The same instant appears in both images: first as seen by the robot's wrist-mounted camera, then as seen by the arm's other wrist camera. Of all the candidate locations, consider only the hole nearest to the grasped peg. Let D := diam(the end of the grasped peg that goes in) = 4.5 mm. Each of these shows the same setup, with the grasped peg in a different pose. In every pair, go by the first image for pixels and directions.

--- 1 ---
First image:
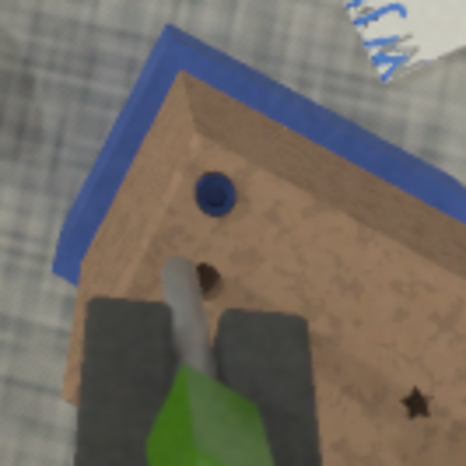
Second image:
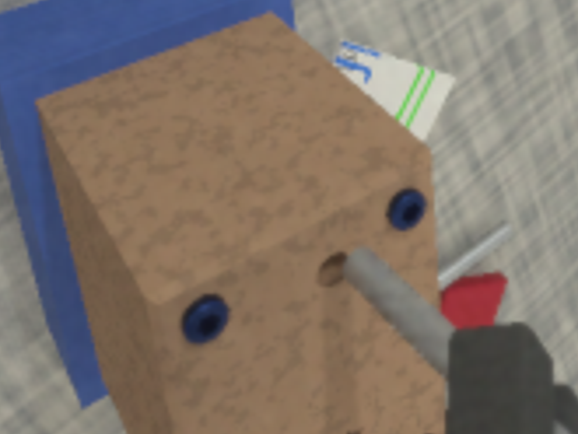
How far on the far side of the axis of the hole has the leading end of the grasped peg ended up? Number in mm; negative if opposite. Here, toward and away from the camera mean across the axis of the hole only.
-3.2
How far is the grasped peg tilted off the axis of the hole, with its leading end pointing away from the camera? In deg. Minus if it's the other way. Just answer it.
4
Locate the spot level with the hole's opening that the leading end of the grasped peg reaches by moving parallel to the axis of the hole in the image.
[177, 260]

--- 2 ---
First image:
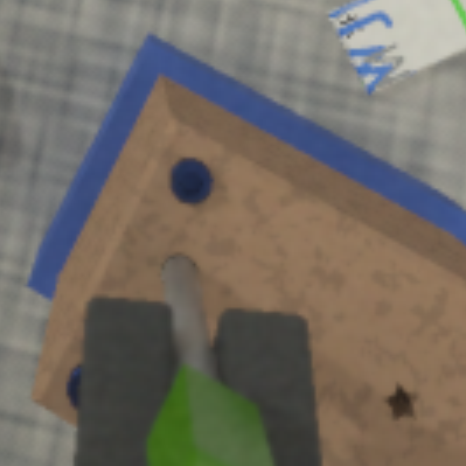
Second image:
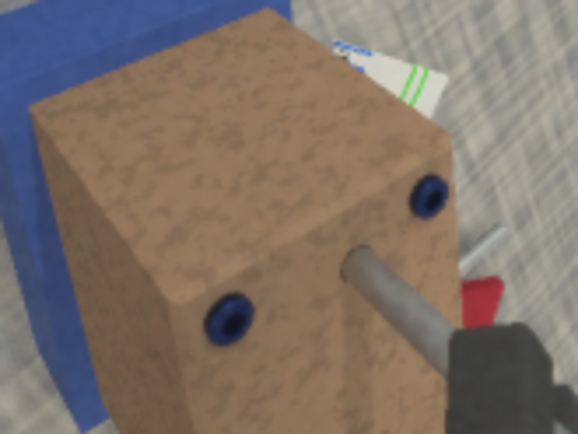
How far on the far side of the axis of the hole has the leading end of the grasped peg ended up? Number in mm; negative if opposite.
0.0
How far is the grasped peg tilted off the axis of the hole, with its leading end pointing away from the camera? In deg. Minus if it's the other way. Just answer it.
0
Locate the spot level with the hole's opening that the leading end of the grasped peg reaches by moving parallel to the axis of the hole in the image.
[179, 274]

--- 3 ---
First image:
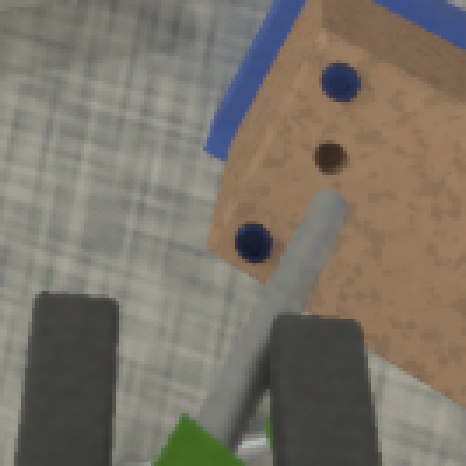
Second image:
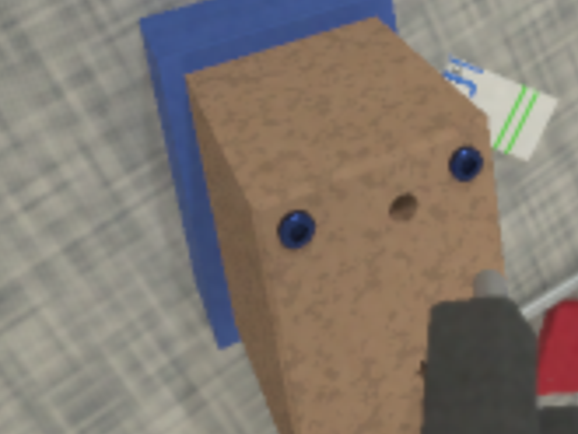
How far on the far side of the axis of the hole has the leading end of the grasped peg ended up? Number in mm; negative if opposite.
-2.5
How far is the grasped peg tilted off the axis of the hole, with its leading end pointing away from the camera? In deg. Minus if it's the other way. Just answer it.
-15
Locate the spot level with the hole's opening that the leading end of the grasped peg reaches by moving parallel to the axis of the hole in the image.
[328, 141]

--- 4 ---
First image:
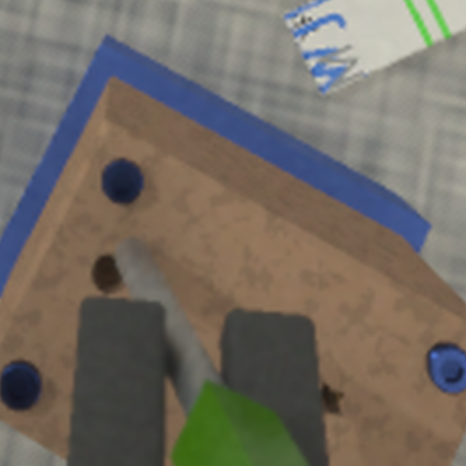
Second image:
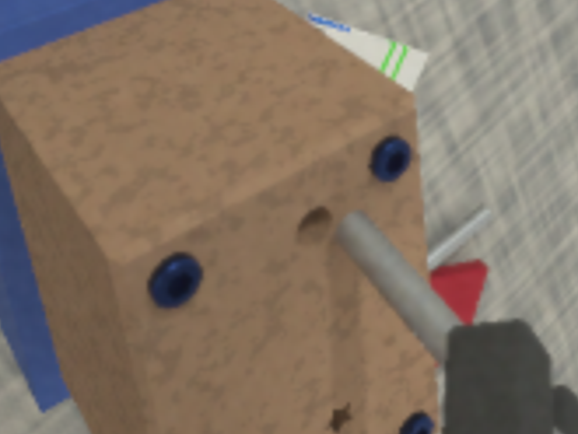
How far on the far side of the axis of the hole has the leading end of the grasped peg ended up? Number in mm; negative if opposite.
-2.8
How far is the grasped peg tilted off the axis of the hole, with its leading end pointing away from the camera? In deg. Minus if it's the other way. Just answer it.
-5
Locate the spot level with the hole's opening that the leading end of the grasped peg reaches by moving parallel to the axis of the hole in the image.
[132, 251]

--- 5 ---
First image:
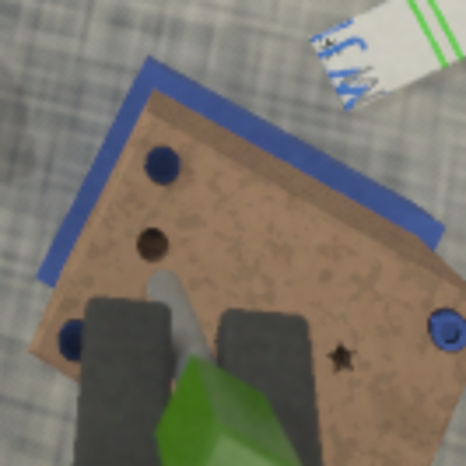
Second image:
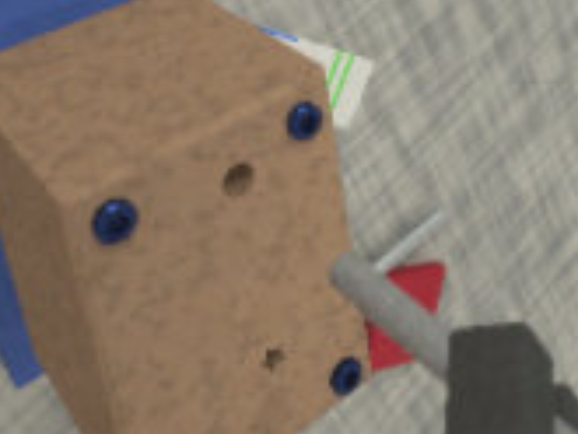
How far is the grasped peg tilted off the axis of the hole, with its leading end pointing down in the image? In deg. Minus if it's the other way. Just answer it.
0
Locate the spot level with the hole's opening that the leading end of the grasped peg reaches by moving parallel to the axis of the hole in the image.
[166, 245]

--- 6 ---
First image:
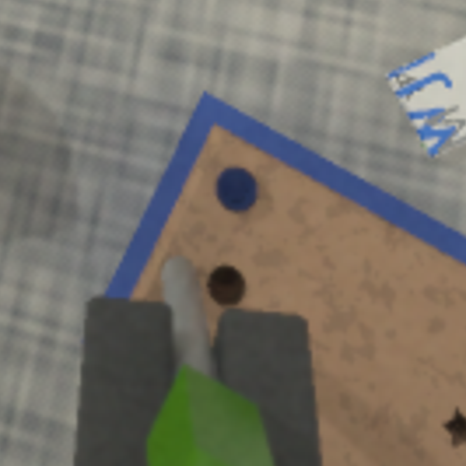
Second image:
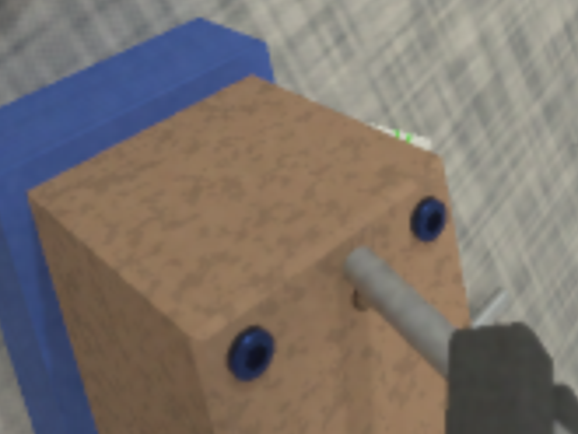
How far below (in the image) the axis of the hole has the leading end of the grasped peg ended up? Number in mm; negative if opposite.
-1.4
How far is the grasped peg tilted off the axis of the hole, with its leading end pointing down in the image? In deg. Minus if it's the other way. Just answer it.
-9
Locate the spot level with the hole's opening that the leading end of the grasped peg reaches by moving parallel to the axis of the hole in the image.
[179, 272]
